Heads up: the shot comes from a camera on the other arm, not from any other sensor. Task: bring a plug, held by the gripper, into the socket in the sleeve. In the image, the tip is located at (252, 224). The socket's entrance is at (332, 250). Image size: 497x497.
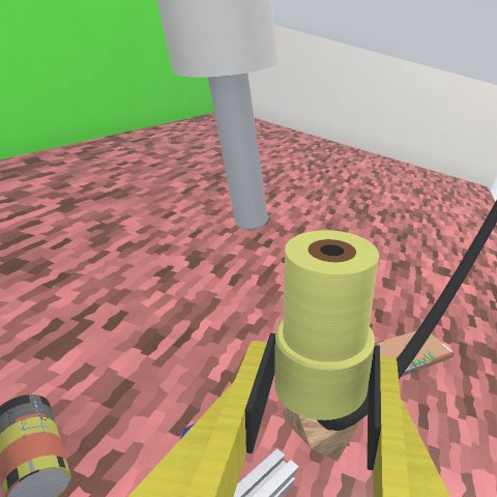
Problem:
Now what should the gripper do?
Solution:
Swing the plug's back end 7 deg to the right and 4 deg further from the camera, pivoting on its tip. Move the plug 11.8 mm to the right and 22.5 mm further from the camera. Then push it straight in.
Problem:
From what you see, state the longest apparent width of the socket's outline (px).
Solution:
24 px
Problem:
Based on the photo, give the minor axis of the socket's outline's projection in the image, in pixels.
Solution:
11 px
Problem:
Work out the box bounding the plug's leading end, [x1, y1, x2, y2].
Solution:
[240, 219, 263, 230]
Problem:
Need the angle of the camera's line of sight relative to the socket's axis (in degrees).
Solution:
62 deg
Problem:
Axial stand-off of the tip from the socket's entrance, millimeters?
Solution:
14.9 mm
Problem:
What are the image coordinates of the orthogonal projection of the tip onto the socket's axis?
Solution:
(338, 171)
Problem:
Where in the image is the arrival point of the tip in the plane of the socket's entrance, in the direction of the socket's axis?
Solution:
(253, 323)
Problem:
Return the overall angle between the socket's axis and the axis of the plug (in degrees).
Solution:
8 deg
